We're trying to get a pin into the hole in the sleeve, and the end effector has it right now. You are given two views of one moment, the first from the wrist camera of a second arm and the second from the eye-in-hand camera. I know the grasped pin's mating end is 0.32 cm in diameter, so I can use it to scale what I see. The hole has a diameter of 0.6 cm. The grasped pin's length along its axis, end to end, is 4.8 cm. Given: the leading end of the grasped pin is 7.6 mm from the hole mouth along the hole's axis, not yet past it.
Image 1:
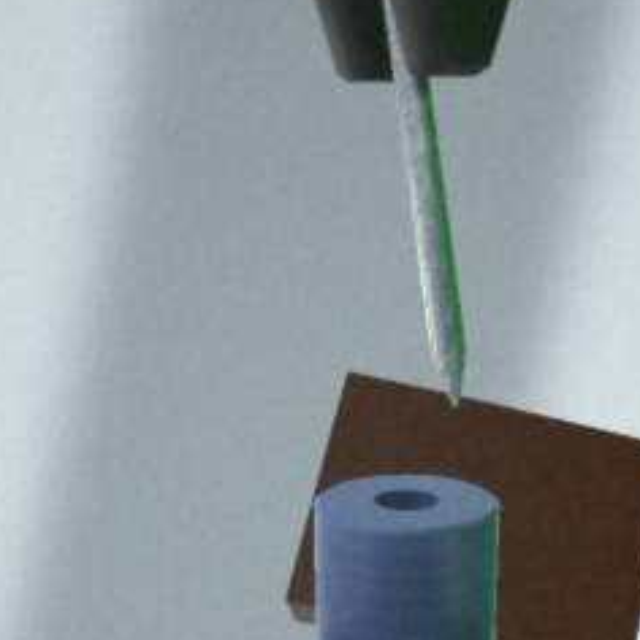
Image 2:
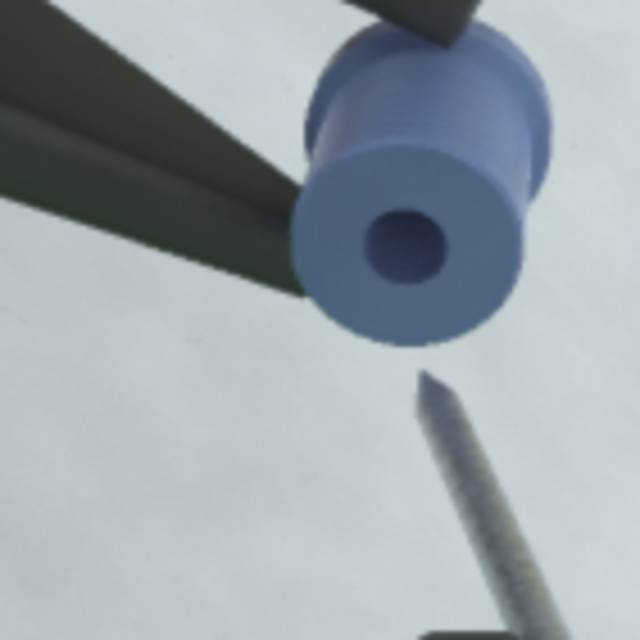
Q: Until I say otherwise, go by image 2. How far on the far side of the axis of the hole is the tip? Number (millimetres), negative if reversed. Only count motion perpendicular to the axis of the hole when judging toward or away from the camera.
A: 5.3

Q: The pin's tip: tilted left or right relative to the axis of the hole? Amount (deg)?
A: left, 17°

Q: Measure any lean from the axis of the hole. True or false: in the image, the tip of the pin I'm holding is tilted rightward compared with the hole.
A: False
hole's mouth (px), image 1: (406, 499)
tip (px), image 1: (455, 406)
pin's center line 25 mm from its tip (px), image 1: (420, 138)
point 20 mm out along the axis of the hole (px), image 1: (408, 274)
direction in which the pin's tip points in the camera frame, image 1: [0.13, 0.98, 0.14]
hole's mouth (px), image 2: (405, 247)
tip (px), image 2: (422, 372)
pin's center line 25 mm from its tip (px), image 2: (516, 583)
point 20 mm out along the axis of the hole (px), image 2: (376, 392)
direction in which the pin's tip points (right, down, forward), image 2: [-0.28, -0.56, 0.78]
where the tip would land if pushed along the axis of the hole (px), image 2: (431, 319)
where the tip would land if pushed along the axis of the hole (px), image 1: (454, 486)

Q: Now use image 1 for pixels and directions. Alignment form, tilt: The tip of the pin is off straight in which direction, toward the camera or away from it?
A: The tip is off straight by 15° toward the camera.

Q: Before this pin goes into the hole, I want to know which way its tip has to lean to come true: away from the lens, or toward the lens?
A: Away from the lens
